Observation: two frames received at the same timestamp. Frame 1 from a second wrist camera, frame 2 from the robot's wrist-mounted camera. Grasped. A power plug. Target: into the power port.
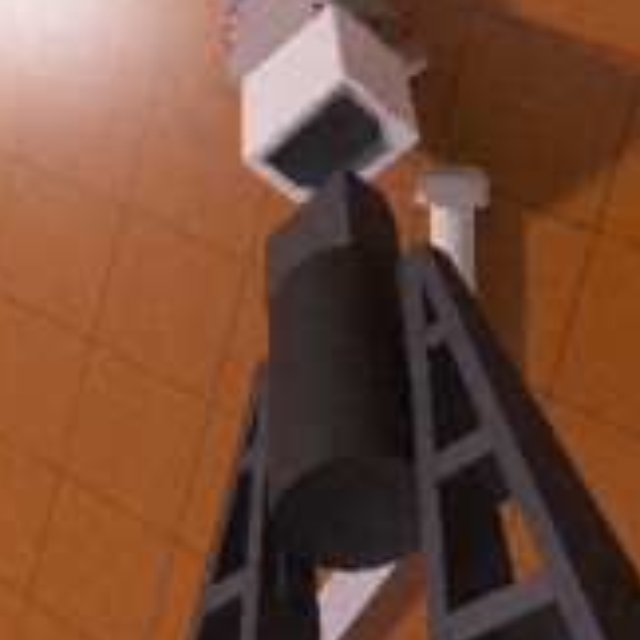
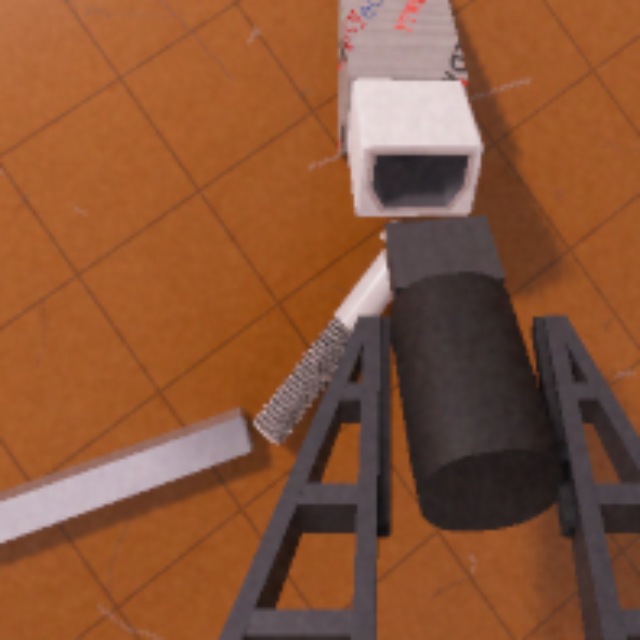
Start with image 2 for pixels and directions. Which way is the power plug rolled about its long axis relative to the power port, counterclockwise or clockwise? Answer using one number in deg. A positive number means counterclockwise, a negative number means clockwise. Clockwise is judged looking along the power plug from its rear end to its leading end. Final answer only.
5
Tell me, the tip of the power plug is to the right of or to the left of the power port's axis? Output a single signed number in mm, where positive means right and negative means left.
0.3
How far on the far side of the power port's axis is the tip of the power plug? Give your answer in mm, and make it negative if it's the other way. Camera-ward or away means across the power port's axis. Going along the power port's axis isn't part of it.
-1.0
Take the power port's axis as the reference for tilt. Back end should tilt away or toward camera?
away
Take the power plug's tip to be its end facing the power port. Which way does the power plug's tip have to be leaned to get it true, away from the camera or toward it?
Toward
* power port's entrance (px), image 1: (331, 149)
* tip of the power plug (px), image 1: (335, 223)
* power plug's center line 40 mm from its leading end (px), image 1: (355, 474)
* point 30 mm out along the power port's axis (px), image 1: (349, 292)
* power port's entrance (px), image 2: (418, 181)
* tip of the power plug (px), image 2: (434, 245)
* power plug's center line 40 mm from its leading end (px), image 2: (483, 458)
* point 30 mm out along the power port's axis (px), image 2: (446, 305)
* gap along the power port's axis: 17.7 mm
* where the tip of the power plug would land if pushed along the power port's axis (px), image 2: (419, 177)
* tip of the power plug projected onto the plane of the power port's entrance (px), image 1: (326, 145)
